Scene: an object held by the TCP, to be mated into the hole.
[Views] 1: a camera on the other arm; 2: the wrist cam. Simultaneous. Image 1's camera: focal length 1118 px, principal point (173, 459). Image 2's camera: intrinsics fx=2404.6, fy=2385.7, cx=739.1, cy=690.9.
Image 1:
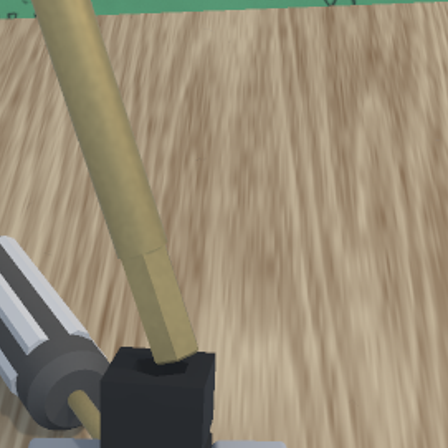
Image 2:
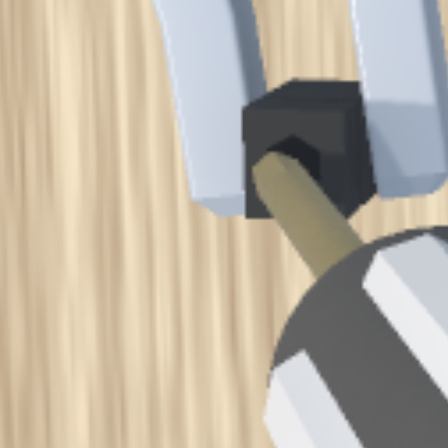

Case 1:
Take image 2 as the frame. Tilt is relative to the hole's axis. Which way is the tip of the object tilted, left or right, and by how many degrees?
Left, 19.6 degrees
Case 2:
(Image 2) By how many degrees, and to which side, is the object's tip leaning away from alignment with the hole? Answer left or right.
19.6 degrees, left
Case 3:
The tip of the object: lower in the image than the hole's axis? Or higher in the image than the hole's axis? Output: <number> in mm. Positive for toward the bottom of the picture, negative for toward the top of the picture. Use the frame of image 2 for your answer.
1
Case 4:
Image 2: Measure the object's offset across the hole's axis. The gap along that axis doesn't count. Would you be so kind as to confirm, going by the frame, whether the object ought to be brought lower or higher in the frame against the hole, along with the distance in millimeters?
Higher, 1 mm
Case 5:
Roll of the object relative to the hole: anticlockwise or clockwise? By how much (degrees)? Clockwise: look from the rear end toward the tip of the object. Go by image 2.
anticlockwise, 10.0°
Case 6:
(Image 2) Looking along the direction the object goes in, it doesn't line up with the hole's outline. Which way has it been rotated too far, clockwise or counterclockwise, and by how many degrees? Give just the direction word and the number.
counterclockwise 10.0
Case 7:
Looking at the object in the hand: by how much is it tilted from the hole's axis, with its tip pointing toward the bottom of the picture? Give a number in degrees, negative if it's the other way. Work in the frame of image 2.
-2.2
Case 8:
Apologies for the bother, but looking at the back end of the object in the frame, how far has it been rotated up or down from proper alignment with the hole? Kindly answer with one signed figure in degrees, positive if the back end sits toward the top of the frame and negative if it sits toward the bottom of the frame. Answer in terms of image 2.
-2.2°
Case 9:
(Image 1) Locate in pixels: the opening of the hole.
(160, 366)
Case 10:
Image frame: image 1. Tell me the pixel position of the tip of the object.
(177, 356)
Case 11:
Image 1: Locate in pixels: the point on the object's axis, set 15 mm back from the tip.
(124, 194)
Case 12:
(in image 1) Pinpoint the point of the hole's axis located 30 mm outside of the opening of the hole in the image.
(168, 6)
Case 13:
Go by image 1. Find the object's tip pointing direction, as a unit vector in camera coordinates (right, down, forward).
[0.31, 0.90, 0.32]
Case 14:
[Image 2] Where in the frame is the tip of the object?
(276, 175)
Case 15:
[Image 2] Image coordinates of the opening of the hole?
(293, 165)
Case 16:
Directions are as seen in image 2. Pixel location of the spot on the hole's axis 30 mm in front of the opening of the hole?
(215, 223)
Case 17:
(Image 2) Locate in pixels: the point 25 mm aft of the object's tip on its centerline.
(319, 233)
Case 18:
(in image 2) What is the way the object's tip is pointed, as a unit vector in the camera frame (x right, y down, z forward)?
[-0.31, -0.38, 0.87]
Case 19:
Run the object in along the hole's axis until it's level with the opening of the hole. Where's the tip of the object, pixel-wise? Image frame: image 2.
(278, 174)
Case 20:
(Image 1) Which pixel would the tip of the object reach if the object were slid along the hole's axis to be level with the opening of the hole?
(177, 364)
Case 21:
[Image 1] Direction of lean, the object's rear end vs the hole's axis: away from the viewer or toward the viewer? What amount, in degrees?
away, 4.3°
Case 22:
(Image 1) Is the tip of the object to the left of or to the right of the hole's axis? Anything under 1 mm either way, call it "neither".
right
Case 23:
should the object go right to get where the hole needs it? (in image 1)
no
